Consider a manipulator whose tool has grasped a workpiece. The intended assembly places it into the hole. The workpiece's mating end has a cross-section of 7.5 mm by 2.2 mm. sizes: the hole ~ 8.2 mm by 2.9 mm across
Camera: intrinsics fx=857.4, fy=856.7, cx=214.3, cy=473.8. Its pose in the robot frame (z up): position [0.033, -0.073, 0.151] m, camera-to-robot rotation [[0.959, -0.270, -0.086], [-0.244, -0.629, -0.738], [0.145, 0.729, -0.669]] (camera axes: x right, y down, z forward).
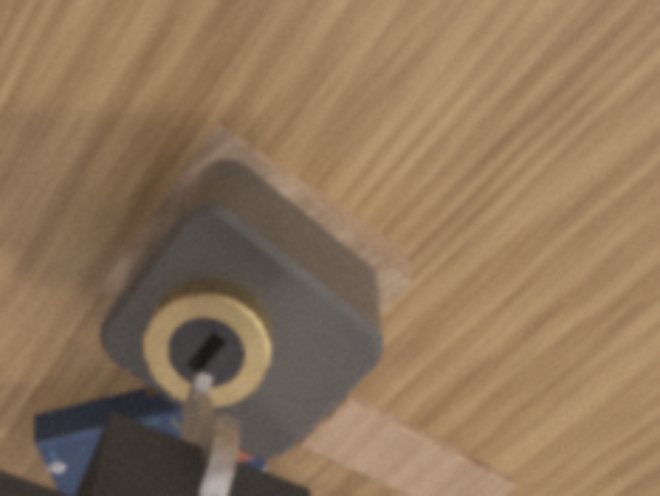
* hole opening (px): (206, 353)
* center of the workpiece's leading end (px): (198, 383)
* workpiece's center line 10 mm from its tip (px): (196, 413)
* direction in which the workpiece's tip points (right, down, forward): [0.01, -0.54, 0.84]
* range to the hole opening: 14.7 cm

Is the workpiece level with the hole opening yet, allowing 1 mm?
no
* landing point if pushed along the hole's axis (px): (207, 352)
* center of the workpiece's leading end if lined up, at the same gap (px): (197, 384)

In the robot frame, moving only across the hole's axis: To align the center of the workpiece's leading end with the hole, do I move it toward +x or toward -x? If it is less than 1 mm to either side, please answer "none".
none

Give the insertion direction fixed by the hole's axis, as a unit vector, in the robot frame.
[0.21, -0.26, -0.94]

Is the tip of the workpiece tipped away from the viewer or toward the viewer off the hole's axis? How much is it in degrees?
5° away

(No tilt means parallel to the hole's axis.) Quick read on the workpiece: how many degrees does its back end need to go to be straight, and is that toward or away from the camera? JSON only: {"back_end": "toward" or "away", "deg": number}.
{"back_end": "away", "deg": 5}

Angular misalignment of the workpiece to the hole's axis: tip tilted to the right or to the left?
left

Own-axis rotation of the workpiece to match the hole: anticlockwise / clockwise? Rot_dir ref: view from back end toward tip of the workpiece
clockwise

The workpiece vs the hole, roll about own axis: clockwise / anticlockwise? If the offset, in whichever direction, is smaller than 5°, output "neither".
anticlockwise

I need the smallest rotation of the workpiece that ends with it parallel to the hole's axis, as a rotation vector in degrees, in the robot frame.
[1, -7, 2]
